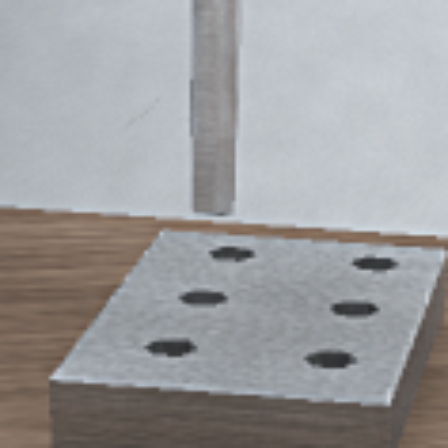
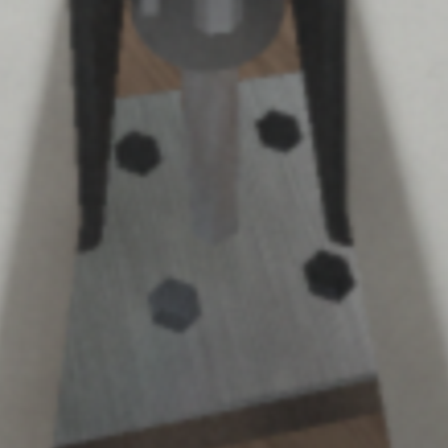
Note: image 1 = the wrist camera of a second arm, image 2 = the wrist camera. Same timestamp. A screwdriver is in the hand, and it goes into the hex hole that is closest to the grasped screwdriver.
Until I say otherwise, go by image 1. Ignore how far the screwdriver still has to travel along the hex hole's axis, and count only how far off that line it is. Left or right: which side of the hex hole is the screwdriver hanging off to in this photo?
right

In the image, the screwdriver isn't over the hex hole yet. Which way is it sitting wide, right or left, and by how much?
Right, 1.3 mm

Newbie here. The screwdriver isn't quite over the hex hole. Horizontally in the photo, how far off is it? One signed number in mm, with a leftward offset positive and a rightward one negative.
-1.3 mm

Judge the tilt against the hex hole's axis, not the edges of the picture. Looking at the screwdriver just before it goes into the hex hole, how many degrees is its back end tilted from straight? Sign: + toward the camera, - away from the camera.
-9°

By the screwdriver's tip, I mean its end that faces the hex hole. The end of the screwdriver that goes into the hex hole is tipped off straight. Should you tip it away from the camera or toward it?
away

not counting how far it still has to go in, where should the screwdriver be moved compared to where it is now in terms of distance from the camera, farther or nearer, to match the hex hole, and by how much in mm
farther, 4.3 mm

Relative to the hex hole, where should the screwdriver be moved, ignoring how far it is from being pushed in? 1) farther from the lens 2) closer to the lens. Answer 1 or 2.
1

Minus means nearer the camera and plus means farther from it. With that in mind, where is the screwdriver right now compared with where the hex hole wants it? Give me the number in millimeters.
-4.3 mm
